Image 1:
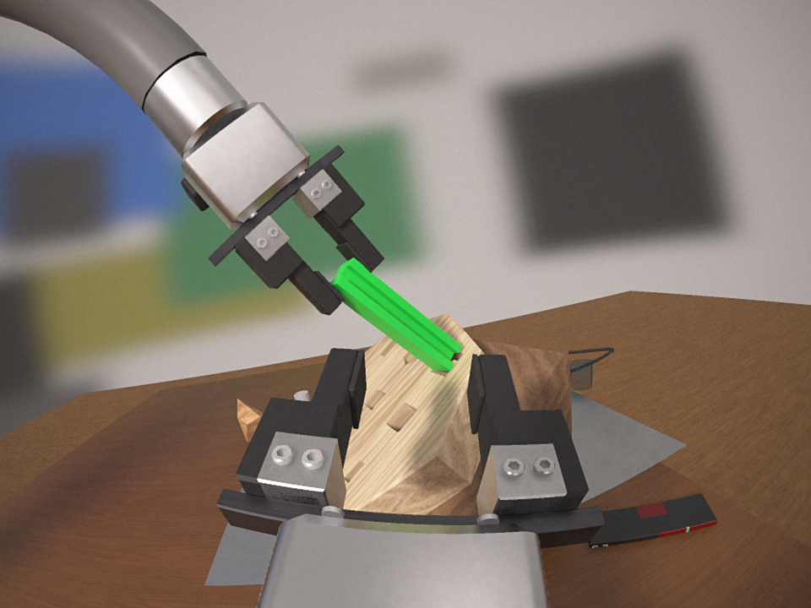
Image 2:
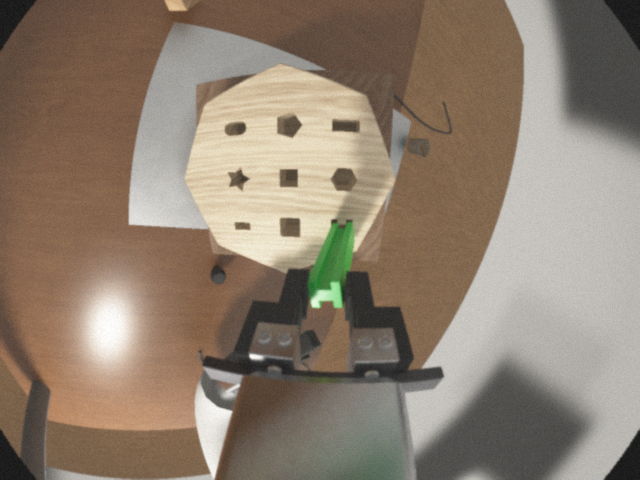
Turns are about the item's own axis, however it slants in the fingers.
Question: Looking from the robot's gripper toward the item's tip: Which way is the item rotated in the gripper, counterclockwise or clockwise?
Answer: Counterclockwise
